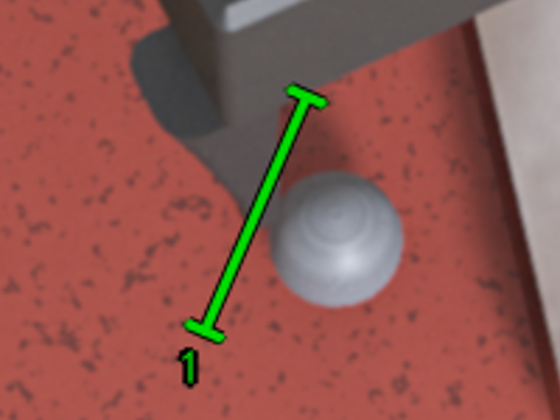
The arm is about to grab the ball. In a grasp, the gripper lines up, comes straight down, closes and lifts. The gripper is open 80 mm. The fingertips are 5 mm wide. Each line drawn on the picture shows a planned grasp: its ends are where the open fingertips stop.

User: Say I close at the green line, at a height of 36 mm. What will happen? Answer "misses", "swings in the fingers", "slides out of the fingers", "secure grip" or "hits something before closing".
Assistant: misses
